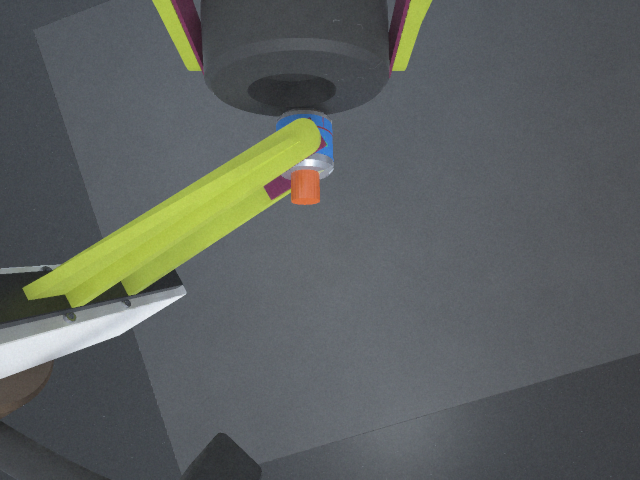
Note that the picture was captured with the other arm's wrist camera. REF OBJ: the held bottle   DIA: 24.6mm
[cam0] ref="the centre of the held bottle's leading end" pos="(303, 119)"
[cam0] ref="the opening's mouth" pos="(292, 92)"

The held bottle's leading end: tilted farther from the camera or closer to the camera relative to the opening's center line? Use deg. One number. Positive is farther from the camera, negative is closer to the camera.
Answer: 11
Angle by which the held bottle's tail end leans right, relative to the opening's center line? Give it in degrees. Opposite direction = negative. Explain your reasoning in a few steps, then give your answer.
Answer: Leading end at (303, 119)
30 mm back along its center line: (305, 186)
If it were straight, that would be at (306, 188)
The difference has a component of 1.3 px left
At about 2.29 px/mm, that's 1.3 / 2.29 = 0.6 mm
Its tail end leans asin(0.6 / 30) = 1° that way, so its leading end points right
Answer: -1
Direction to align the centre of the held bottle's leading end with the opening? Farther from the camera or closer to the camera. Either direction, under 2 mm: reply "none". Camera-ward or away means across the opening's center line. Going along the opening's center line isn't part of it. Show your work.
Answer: Leading end at (303, 119), opening at (292, 92)
Gap along the axis ≈ 3.3 mm
Pushed straight in, it lands at (303, 112)
Its miss has a component of 19.8 px farther from the camera
Scale that way ≈ 0.85 px/mm
Offset = 19.8 / 0.85 = 23.3 mm
Answer: Closer
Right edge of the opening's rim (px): (336, 91)
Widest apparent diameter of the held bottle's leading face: 47 px
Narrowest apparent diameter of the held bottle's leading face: 23 px
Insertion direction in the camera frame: [-0.04, -1.00, -0.06]
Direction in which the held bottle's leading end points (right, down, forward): [-0.03, -0.99, 0.13]
